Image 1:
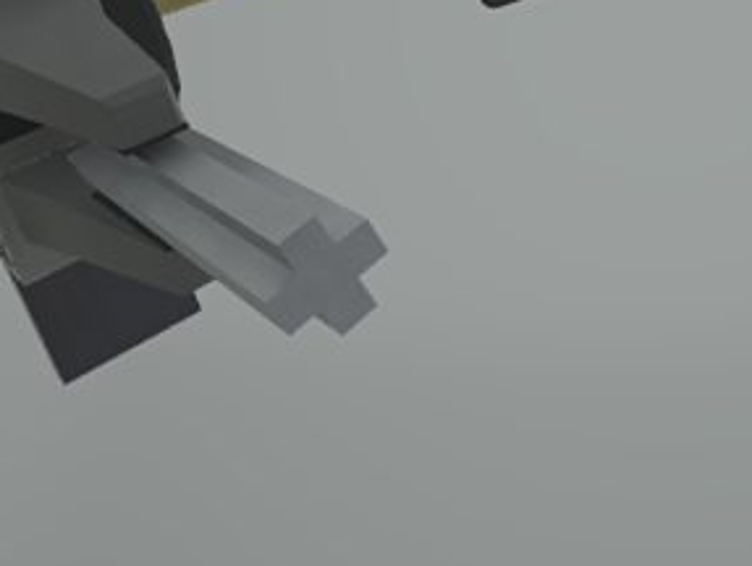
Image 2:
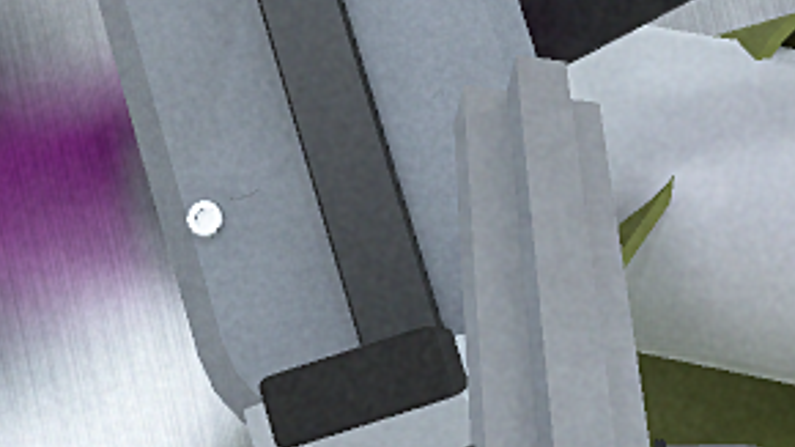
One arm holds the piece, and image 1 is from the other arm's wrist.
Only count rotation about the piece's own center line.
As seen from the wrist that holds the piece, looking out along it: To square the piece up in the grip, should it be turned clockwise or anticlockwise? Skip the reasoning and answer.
anticlockwise

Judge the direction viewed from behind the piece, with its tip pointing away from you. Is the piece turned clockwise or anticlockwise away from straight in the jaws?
clockwise

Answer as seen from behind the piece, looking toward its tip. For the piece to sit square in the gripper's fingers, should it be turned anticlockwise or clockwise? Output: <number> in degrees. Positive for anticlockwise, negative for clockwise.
+12
